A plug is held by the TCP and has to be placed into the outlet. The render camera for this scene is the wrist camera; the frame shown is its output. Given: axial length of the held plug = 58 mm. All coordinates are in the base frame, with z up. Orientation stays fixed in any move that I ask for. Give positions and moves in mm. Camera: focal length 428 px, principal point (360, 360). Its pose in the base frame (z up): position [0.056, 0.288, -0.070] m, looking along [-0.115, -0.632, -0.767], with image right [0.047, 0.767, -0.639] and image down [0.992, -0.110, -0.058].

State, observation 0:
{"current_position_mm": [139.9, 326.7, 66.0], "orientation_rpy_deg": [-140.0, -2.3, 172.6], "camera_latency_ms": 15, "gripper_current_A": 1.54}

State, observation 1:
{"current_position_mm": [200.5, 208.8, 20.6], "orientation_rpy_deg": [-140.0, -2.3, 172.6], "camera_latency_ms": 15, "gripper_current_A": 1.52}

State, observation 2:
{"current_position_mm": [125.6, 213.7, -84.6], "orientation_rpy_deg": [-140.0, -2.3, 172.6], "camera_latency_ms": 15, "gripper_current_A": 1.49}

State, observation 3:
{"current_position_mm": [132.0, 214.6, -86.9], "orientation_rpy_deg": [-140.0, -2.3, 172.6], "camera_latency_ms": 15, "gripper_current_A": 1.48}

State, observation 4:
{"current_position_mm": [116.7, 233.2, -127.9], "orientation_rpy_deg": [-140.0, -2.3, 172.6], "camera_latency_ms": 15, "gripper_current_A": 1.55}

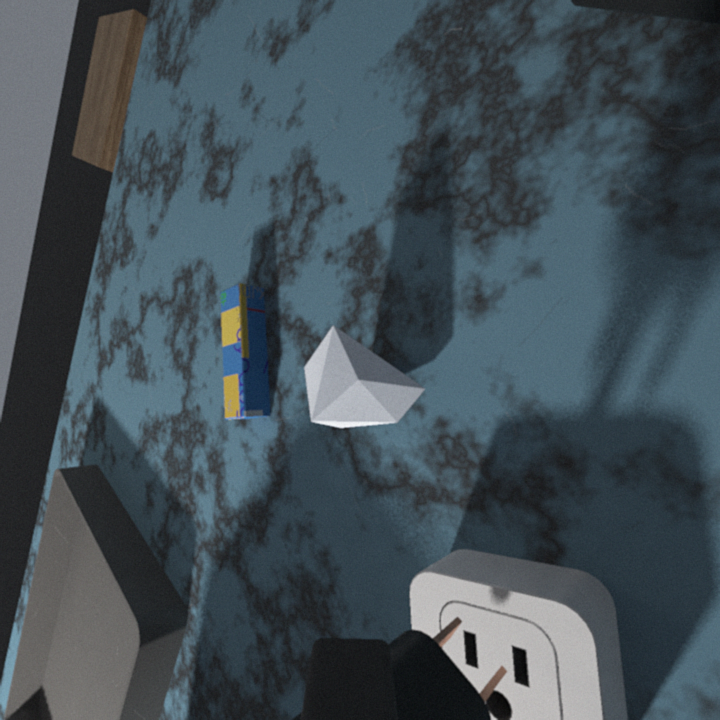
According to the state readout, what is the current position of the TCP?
[116.7, 233.2, -127.9]

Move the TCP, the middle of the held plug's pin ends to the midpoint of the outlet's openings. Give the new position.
[123.2, 236.6, -137.3]

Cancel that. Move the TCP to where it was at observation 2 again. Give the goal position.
[125.6, 213.7, -84.6]
